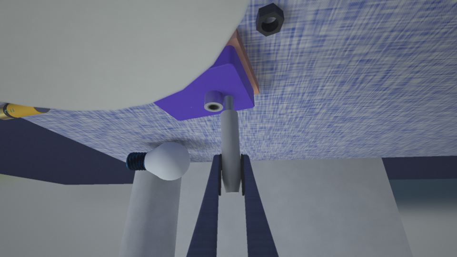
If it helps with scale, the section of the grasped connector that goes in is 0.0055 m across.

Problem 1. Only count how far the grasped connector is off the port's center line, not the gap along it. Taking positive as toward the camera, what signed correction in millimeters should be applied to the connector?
-17.7 mm
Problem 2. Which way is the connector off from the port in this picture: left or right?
right
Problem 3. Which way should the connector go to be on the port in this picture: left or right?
left
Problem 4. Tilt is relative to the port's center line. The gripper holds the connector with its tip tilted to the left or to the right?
The tip is tilted to the left.
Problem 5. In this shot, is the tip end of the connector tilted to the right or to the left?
It's tilted to the left.
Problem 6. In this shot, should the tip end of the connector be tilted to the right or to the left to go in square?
It should be tilted to the right.
